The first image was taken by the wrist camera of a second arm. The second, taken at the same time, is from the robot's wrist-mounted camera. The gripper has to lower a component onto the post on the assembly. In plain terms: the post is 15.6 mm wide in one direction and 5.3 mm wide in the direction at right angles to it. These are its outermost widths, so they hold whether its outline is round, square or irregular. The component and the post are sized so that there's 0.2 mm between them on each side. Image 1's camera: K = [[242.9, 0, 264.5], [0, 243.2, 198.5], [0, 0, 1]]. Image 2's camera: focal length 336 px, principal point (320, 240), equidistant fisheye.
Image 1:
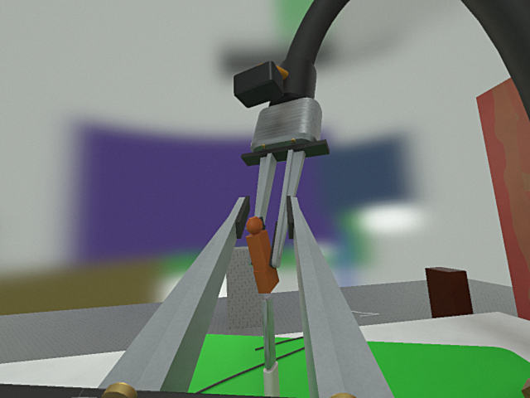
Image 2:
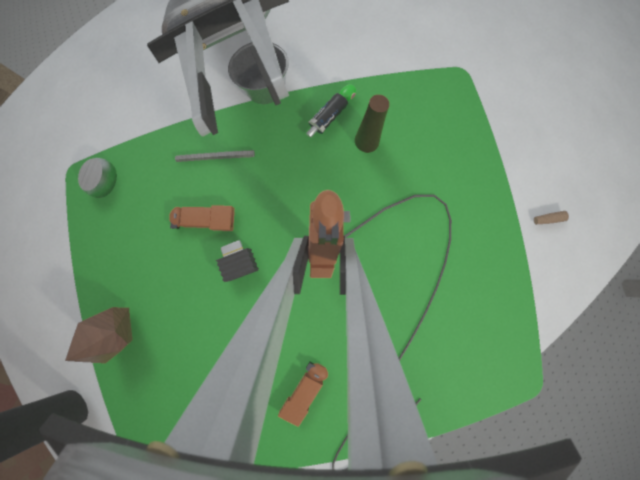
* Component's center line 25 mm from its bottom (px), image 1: (262, 259)
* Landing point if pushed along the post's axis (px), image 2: (320, 258)
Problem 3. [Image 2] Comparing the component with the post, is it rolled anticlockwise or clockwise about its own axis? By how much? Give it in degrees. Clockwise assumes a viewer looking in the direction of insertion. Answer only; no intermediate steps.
4 deg clockwise
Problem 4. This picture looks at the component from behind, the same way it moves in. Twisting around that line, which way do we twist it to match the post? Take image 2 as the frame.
Counterclockwise.
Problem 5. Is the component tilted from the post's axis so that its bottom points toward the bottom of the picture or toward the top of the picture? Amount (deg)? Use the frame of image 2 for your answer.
16 deg down
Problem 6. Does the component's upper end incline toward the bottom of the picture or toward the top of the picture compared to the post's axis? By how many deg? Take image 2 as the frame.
16 deg up
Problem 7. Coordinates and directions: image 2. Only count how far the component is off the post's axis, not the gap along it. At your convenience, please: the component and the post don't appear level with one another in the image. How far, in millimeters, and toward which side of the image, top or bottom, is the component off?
Toward the bottom, 7 mm
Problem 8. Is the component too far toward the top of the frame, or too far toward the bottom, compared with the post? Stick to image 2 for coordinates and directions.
Too far toward the bottom
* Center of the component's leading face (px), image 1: (269, 287)
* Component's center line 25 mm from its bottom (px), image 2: (323, 242)
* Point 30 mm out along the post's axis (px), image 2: (318, 242)
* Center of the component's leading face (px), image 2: (320, 258)
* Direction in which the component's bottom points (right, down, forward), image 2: [-0.05, 0.35, 0.94]
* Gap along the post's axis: 7 mm
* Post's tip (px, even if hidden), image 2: (319, 246)
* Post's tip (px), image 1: (267, 297)
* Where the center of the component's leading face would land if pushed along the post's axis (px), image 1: (269, 295)
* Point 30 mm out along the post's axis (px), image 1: (265, 260)
